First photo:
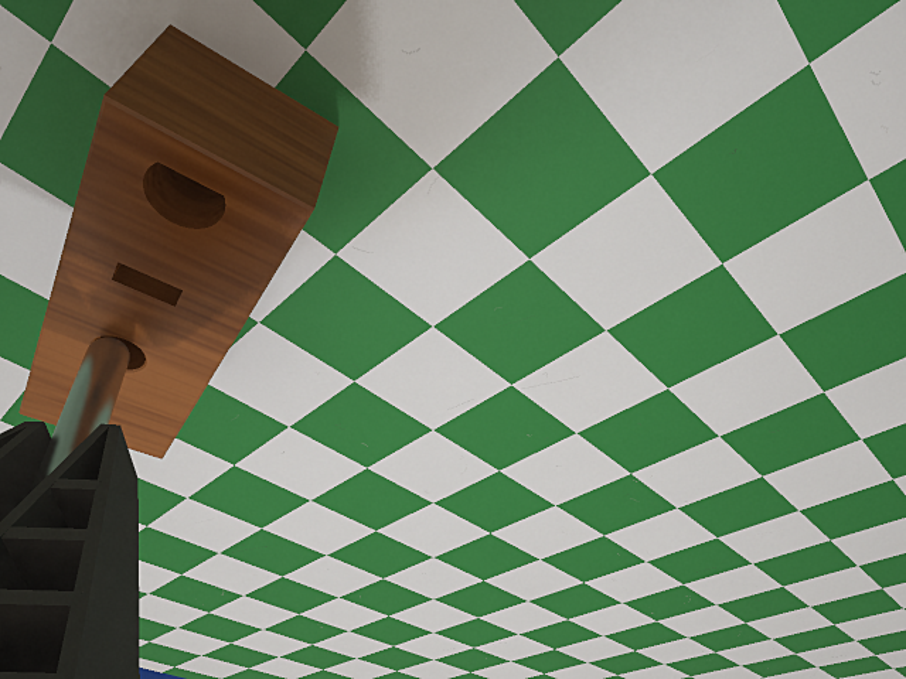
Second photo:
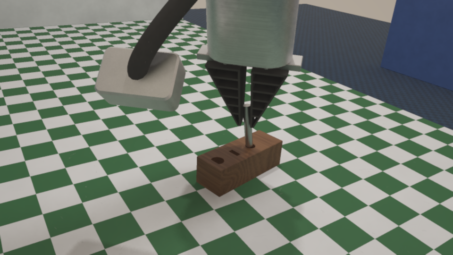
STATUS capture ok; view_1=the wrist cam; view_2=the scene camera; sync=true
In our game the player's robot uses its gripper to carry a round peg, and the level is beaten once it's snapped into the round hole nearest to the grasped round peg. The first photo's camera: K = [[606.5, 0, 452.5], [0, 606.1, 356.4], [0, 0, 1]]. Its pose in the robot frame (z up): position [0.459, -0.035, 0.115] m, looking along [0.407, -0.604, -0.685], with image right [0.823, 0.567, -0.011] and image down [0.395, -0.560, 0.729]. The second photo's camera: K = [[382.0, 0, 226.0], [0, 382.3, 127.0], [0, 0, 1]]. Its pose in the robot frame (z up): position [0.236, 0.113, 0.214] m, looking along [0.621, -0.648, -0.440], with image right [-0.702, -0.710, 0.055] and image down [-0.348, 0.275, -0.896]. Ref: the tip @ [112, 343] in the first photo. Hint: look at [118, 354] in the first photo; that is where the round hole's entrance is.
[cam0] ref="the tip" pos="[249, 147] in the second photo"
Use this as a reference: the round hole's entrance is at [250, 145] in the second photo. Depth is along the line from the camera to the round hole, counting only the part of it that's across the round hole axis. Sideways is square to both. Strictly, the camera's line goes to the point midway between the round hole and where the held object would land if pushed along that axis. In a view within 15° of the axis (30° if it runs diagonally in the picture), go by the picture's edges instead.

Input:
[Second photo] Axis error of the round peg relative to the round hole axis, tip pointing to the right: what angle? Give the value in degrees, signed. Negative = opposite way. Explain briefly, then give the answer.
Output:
Tip at [249, 147]
30 mm back along its center line: [247, 119]
If it were straight, that would be at [251, 119]
The difference has a component of 4.4 px to the left
At about 1.03 px/mm, that's 4.4 / 1.03 = 4.3 mm
Its back end leans asin(4.3 / 30) = 8° that way, so its tip points to the right
Answer: 8

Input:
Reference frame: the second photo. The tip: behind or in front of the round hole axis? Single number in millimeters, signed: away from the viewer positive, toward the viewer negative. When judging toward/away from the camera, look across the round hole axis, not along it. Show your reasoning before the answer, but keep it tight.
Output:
The second photo: tip at [249, 147], round hole at [250, 145]
The first photo: tip at [112, 343], round hole at [118, 354]
Let g be the gap along the axis, d the offset away from the second photo's camera, and s the offset to the right in the second photo
s ≈ -0.7 mm
In the second photo it looks -1.5 mm out along the axis: 0.88 g + 0.48 d = -1.5
In the first photo it looks -1.9 mm across the axis (right is positive): 0.68 d - 0.74 s = -1.9
Solving: g = 0.2 mm, d = -3.6 mm
Answer: -3.6

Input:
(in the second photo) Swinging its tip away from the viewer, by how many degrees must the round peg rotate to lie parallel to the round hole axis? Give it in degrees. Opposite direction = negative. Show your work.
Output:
If it were straight, the round peg would be seen about 61° from end-on
It's seen about 62° from end-on
Its back end leans 62 - 61 = 1° away from the viewer, so its tip points toward the viewer
Answer: 1
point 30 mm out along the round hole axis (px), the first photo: [51, 480]
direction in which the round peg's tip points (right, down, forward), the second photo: [0.09, 0.90, 0.42]
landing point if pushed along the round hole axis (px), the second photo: [249, 147]
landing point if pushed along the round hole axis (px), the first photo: [113, 342]
